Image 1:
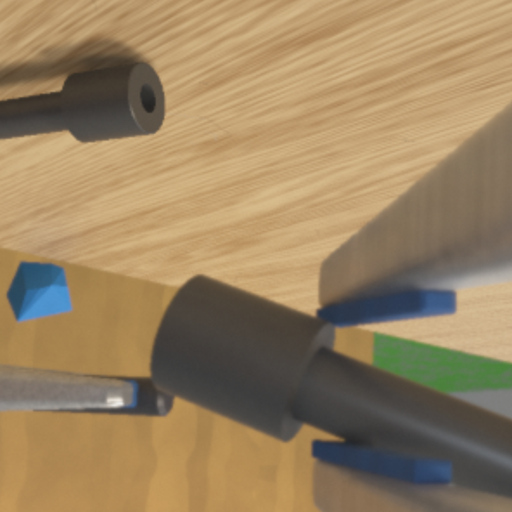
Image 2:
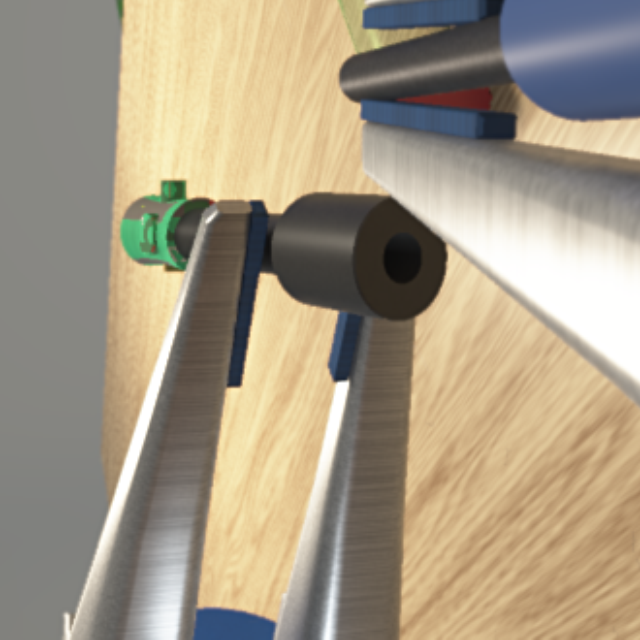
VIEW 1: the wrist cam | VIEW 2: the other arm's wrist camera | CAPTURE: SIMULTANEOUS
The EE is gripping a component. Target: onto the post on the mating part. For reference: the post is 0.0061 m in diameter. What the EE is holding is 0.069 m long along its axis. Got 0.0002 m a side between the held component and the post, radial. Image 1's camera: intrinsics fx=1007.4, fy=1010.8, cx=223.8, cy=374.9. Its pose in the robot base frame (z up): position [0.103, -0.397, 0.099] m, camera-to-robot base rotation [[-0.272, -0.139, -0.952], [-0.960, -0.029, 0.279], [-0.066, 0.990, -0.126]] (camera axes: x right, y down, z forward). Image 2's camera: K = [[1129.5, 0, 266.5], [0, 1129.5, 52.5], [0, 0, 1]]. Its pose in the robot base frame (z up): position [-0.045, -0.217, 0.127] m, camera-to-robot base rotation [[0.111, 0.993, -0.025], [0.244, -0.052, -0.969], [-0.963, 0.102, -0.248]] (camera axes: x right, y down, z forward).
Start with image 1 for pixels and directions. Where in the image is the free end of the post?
[168, 397]

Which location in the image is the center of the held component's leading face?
[180, 331]

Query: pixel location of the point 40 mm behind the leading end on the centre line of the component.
[474, 448]

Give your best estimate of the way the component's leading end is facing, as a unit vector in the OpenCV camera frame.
[-0.88, -0.36, 0.30]

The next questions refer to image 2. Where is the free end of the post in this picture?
[360, 78]

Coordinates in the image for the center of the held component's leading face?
[402, 258]

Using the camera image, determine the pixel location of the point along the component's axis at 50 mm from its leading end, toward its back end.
[205, 236]

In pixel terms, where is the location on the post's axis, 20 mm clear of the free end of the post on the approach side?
[313, 88]

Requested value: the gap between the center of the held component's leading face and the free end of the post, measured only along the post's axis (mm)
10 mm

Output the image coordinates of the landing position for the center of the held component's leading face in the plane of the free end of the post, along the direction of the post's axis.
[432, 265]

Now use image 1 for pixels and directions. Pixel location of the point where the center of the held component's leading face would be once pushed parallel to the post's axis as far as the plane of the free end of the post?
[110, 330]

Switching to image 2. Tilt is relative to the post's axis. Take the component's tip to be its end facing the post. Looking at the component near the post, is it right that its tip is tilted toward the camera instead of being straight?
No

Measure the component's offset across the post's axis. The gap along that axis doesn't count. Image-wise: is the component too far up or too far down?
Too far down

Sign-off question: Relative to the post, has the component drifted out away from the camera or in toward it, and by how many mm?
Out away from the camera, 10 mm
